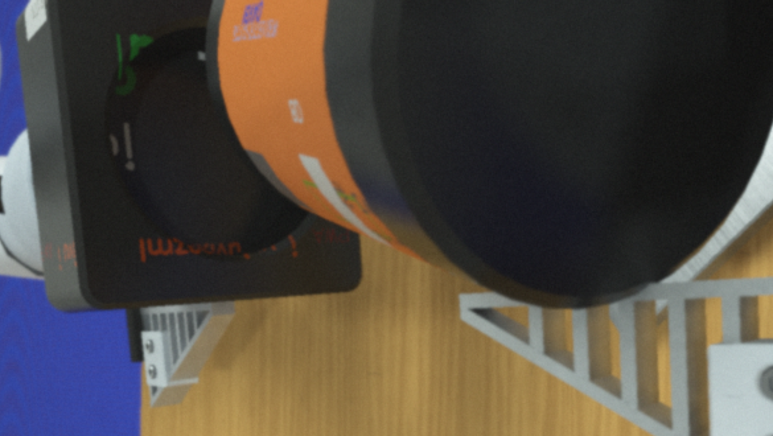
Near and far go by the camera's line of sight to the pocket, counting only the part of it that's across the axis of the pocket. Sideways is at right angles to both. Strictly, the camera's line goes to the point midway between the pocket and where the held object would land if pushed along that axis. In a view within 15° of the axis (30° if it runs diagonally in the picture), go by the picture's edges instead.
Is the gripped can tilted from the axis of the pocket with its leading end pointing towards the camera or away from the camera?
Away

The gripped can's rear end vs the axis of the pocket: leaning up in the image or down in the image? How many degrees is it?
8° down

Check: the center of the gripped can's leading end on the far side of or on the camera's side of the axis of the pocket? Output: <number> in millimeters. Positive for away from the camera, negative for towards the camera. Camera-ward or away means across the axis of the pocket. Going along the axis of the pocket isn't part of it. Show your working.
Leading end at (354, 67), pocket at (228, 141)
Gap along the axis ≈ 74.7 mm
Pushed straight in, it lands at (200, 138)
Its miss has a component of 23.8 px towards the camera
Scale that way ≈ 3.52 px/mm
Offset = 23.8 / 3.52 = 6.8 mm
=> -6.8

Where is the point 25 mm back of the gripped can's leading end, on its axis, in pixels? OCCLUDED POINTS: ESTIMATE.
(408, 67)

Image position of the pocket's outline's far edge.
(315, 102)

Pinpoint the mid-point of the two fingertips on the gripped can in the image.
(461, 81)

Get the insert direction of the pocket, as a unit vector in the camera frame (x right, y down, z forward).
[-0.62, -0.02, 0.79]
